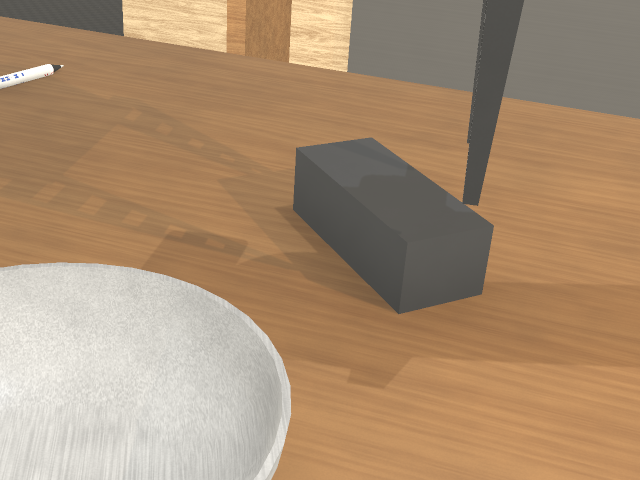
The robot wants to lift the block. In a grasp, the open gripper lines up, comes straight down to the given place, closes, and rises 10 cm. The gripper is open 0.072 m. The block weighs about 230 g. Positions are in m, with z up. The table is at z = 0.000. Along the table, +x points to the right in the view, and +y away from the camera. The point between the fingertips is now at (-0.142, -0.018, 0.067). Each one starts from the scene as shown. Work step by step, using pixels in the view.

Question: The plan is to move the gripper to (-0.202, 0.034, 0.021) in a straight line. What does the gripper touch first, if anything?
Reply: Path of the gripper's tip: (472, 170) to (341, 203)
Height above the table: 0.067 m to 0.021 m
After 0.053 m, a finger hits the block at (404, 163).
Answer: The block

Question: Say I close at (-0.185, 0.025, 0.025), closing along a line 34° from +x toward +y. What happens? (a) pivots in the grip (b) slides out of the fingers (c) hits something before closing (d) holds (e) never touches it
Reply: Open fingertips: (318, 219) and (421, 193)
Their height above the table: 0.025 m
Way in: clear.
The fingers overlap it by 0.016 m from their tips.
Width at the pads: 0.051 m
Once gripped, the pads press on it about 5° from head-on.
Weight: about 230 g
Center of mass: (383, 216), 0.007 m horizontally from the middle of where it's gripped
The pads can hold that.
Answer: d

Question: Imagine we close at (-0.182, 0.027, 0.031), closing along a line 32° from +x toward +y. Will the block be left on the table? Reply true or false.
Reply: Open fingertips: (323, 206) and (430, 182)
Their height above the table: 0.031 m
Way in: clear.
The fingers overlap it by 0.010 m from their tips.
Width at the pads: 0.051 m
Once gripped, the pads press on it about 5° from head-on.
Weight: about 230 g
Center of mass: (383, 216), 0.007 m horizontally from the middle of where it's gripped
The pads can hold that.
Answer: false

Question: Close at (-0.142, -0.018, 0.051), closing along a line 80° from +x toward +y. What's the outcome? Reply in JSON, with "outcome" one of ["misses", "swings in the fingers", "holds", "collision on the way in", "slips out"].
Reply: Open fingertips: (465, 233) and (469, 171)
Their height above the table: 0.051 m
Way in: clear.
Between the pads: nothing. They close 0.011 m short of it.
Answer: {"outcome": "misses"}

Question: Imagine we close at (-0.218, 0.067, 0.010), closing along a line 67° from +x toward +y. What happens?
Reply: Open fingertips: (286, 217) and (334, 173)
Their height above the table: 0.010 m
Way in: clear.
The fingers overlap it by 0.031 m from their tips.
They meet a corner or a slope.
That's too steep for friction to hold.
Answer: It slips out as the fingers close.
